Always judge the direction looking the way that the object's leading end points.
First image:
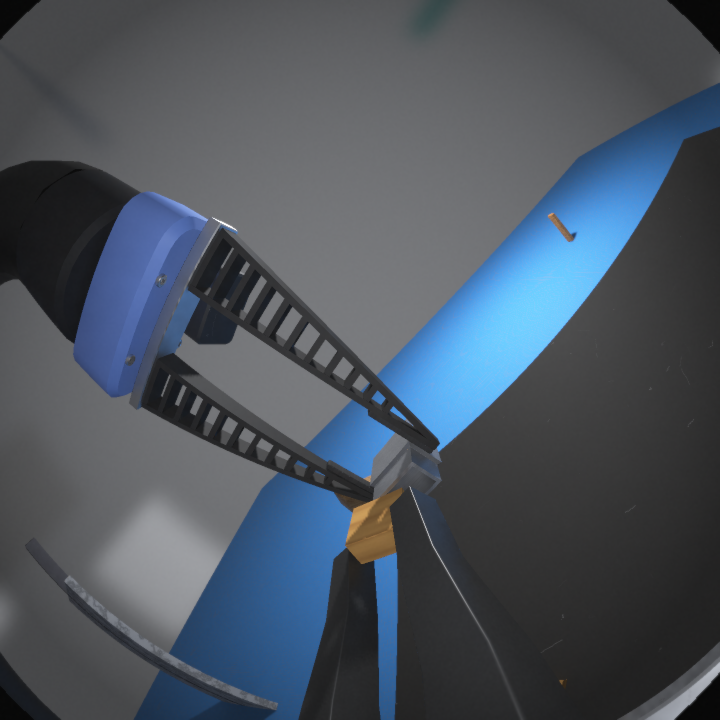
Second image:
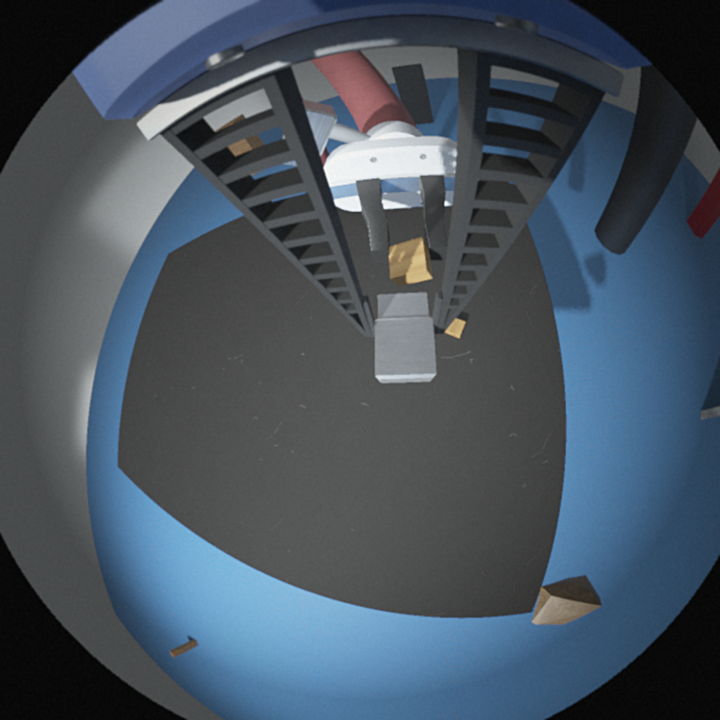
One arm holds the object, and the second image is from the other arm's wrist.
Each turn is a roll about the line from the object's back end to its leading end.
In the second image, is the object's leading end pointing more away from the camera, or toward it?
toward
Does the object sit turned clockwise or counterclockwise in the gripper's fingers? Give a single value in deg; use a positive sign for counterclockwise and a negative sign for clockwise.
-23
